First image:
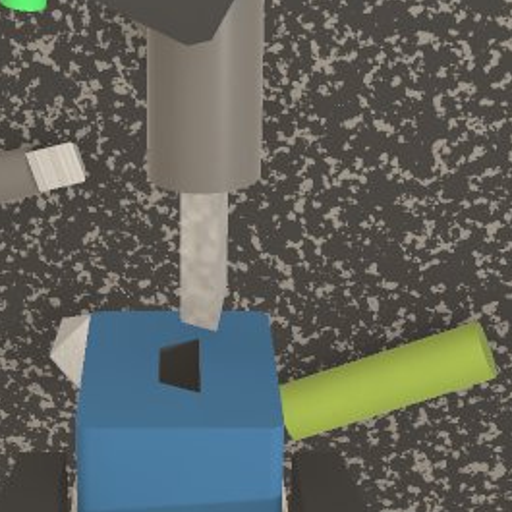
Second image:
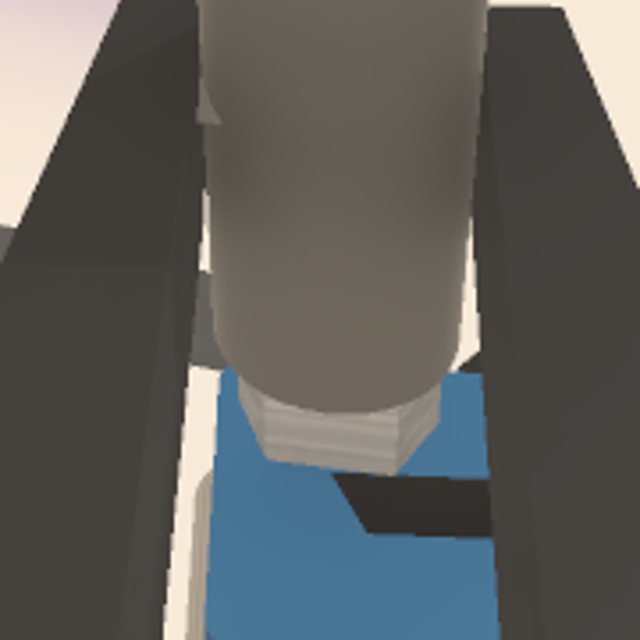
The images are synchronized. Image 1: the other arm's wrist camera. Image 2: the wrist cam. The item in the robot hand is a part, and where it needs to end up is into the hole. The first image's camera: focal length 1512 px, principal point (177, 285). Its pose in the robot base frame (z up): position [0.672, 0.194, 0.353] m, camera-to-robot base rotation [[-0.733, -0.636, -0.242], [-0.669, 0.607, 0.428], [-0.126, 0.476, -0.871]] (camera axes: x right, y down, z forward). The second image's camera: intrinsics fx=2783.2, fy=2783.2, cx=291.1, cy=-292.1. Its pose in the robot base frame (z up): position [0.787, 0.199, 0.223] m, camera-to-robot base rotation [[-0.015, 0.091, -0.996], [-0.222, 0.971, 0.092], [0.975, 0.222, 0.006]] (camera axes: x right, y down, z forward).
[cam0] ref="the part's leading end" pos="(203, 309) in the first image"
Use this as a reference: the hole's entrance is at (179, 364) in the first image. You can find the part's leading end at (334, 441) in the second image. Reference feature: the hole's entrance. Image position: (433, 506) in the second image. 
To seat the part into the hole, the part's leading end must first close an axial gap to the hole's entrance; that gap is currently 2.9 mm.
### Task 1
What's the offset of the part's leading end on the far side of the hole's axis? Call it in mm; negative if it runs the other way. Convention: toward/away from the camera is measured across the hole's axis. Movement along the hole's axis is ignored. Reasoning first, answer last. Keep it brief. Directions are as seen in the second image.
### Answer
The second image: tip at (334, 441), hole at (433, 506)
The first image: tip at (203, 309), hole at (179, 364)
Let g be the gap along the axis, d the offset away from the second image's camera, and s the offset to the right in the second image
s ≈ -5.8 mm
In the second image it looks 2.6 mm out along the axis: 0.44 g + 0.9 d + 0.04 s = 2.6
In the first image it looks 5.0 mm out along the axis: 0.91 g - 0.03 d - 0.4 s = 5.0
Solving: g = 3.0 mm, d = 1.7 mm
Final answer: 1.7
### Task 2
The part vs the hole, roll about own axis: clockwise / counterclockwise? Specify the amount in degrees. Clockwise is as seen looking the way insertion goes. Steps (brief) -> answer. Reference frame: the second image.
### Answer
Across its tip, its midline runs from (242, 430) to (426, 453)
Matched to the hole, that would run from (241, 438) to (426, 444)
So it's rolled about 6° clockwise
Final answer: clockwise, 6°
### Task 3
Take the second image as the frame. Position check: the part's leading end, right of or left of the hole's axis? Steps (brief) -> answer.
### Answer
Tip at (334, 441), hole at (433, 506)
Gap along the axis ≈ 2.9 mm
Pushed straight in, it lands at (332, 466)
Its miss has a component of 104.3 px left
Scale that way ≈ 17.87 px/mm
Offset = 104.3 / 17.87 = 5.8 mm
Final answer: left
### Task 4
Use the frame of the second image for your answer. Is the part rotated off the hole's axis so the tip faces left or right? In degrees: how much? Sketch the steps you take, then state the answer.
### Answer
Tip at (334, 441)
30 mm back along its center line: (339, 144)
If it were straight, that would be at (353, 144)
The difference has a component of 13.7 px left
At about 21.04 px/mm, that's 13.7 / 21.04 = 0.7 mm
Its tail end leans asin(0.7 / 30) = 1° that way, so its tip points right
Final answer: right, 1°
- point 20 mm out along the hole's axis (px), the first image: (179, 141)
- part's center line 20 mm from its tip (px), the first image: (204, 89)
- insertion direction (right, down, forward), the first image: [0.00, 0.93, 0.36]
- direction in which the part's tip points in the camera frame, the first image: [0.00, 0.94, 0.34]
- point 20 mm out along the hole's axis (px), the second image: (456, 326)
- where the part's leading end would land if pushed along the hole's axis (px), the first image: (203, 339)
